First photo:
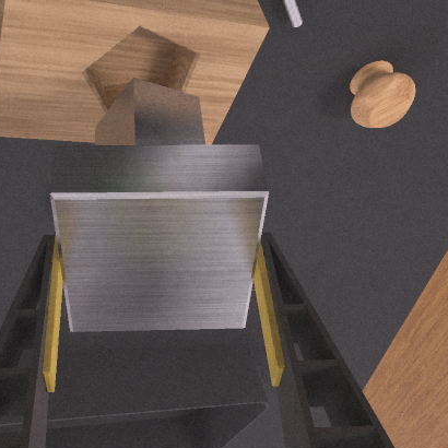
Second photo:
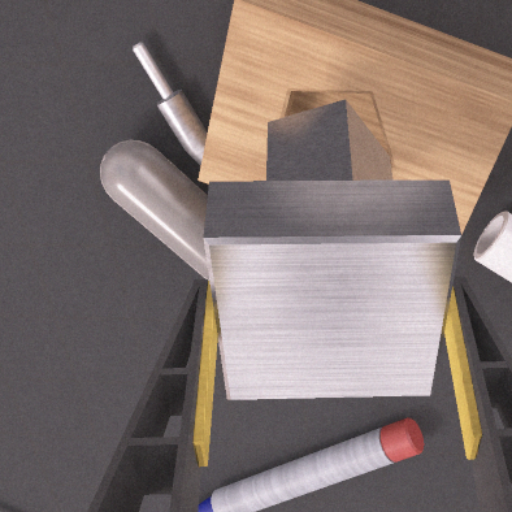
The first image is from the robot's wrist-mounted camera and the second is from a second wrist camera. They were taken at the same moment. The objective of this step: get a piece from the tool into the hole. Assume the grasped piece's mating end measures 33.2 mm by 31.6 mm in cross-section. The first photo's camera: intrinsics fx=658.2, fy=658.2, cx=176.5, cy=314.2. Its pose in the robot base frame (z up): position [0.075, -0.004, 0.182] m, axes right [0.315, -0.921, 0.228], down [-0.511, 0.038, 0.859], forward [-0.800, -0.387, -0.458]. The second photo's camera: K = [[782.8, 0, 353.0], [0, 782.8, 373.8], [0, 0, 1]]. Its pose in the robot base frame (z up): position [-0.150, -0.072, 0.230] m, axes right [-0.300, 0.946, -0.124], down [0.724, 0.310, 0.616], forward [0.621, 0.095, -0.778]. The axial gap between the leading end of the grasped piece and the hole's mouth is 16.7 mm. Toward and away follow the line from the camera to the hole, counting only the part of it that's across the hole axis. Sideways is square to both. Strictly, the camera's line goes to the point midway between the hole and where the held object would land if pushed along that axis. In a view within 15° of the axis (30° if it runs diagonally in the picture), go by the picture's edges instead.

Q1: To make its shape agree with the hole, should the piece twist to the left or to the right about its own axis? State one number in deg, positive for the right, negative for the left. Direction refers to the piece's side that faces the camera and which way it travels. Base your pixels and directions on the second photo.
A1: +15
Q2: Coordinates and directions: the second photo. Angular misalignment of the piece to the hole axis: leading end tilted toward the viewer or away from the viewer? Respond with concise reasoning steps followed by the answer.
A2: Leading end at (323,156)
50 mm back along its center line: (330,288)
If it were straight, that would be at (287,249)
The difference has a component of 24.6 px away from the viewer
At about 3.89 px/mm, that's 24.6 / 3.89 = 6.3 mm
Its back end leans asin(6.3 / 50) = 7° that way, so its leading end points toward the viewer
Final answer: Toward
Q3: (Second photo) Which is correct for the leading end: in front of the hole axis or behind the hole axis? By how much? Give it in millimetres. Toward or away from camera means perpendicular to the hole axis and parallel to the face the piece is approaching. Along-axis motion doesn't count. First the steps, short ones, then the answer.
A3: The second photo: leading end at (323,156), hole at (331,146)
The first photo: leading end at (152,126), hole at (142,78)
Let g be the gap along the axis, d the offset away from the second photo's camera, and s the offset to the right in the second photo
s ≈ -1.0 mm
In the second photo it looks 3.0 mm out along the axis: 0.4 g + 0.92 d = 3.0
In the first photo it looks 14.3 mm out along the axis: 0.68 g - 0.62 d - 0.39 s = 14.3
Solving: g = 16.8 mm, d = -4.0 mm
Final answer: In front, 4.0 mm
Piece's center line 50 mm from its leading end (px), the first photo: (157,237)
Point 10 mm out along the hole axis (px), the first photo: (148,100)
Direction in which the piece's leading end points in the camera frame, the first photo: [-0.05, -0.77, 0.64]
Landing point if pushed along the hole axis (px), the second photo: (332,132)
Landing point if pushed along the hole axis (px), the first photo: (141,88)
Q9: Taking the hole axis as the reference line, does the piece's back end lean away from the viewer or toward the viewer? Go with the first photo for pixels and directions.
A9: Toward
